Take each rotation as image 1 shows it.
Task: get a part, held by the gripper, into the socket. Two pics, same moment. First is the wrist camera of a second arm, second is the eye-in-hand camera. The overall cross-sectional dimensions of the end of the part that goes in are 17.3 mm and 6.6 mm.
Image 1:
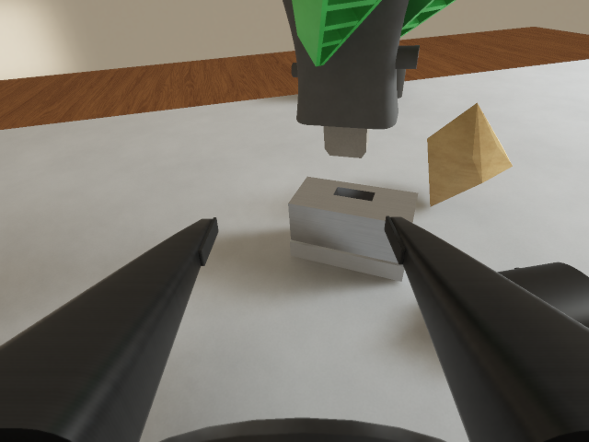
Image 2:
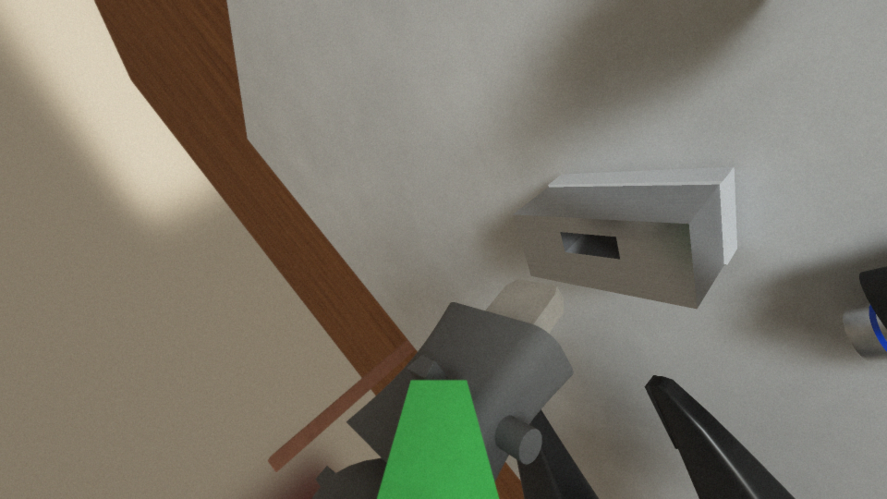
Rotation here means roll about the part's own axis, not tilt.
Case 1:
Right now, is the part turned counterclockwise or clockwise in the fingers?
Counterclockwise
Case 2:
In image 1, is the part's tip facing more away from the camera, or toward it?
Away
